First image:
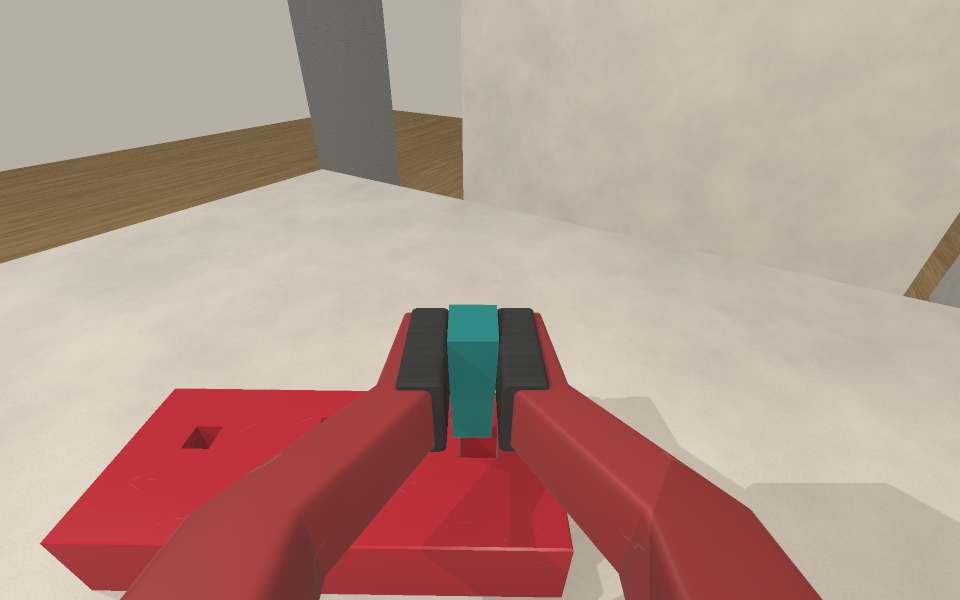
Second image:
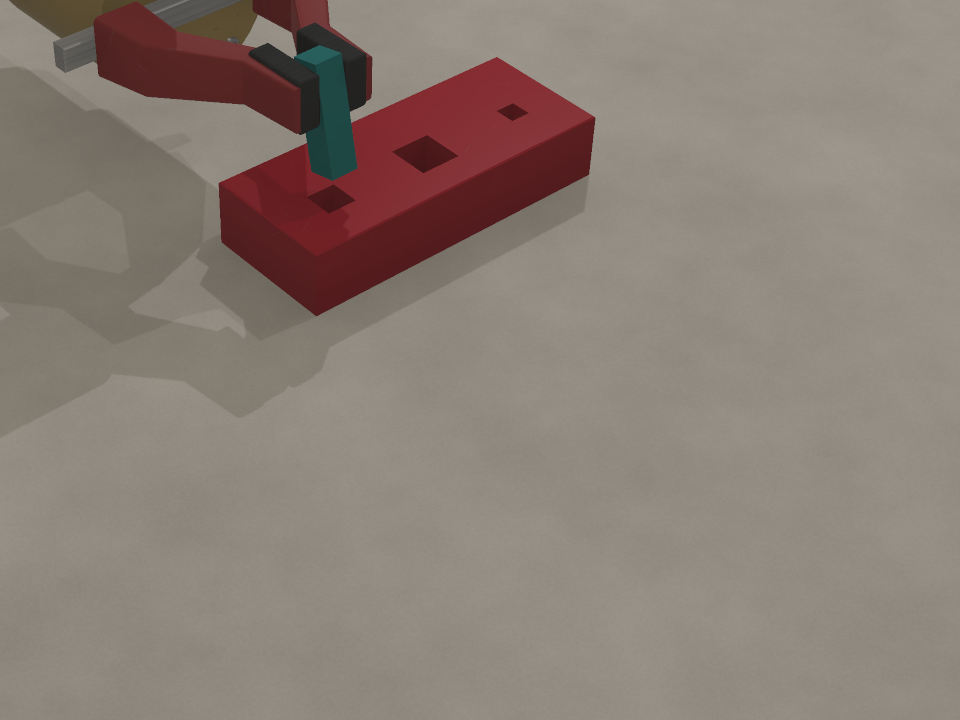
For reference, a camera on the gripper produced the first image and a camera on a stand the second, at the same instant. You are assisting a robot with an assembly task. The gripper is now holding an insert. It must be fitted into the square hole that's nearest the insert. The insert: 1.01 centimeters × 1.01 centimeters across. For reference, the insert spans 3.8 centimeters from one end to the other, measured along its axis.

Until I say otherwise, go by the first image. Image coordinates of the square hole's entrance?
(478, 441)
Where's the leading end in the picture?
(471, 419)
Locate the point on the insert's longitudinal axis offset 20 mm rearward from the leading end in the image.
(472, 375)
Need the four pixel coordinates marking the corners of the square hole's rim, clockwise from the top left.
(460, 425), (497, 425), (498, 458), (458, 457)
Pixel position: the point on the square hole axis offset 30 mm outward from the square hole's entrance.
(479, 360)
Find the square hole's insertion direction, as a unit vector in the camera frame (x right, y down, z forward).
[-0.01, 0.84, 0.55]
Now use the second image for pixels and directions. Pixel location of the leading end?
(334, 170)
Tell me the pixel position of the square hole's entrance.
(331, 198)
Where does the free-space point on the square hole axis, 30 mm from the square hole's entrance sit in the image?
(331, 117)
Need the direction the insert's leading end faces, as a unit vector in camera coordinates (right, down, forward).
[0.09, 0.83, 0.55]
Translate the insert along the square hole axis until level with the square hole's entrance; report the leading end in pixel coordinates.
(334, 195)
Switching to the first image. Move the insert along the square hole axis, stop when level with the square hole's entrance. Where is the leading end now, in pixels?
(472, 443)
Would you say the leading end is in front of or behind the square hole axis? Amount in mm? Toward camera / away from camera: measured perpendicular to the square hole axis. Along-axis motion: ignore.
0.6 mm in front
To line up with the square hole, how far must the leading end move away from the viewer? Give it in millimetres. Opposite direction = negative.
0.6
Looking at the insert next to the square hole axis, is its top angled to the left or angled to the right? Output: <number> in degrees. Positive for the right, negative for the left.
1
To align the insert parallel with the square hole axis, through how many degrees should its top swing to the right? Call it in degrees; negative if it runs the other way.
-1
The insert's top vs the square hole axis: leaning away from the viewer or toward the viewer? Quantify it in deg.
11° toward
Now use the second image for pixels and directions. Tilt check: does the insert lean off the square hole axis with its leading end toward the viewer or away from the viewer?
toward
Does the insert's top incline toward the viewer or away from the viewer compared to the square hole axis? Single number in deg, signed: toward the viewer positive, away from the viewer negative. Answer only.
-8
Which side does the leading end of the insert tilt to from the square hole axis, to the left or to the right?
right
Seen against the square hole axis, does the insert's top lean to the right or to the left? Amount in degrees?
8° left
